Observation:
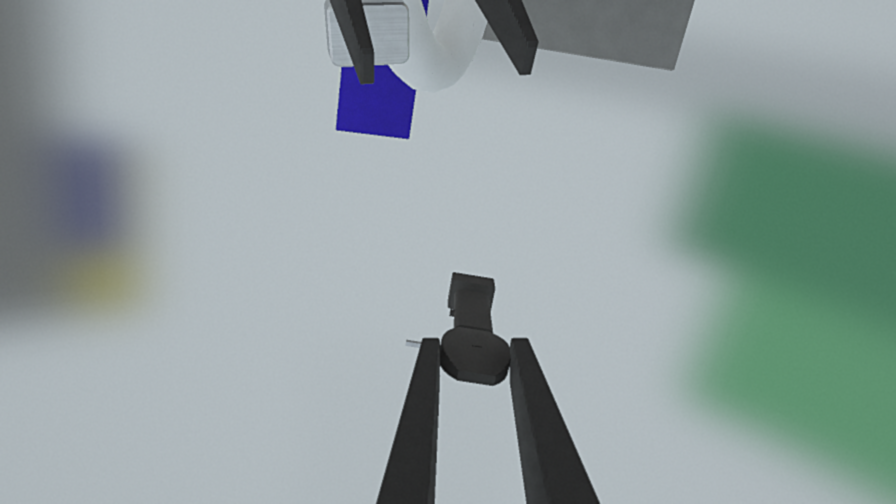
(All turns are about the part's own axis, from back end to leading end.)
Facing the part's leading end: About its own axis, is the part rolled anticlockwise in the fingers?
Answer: yes
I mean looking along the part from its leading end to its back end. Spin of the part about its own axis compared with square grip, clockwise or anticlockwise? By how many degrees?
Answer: anticlockwise, 10 degrees
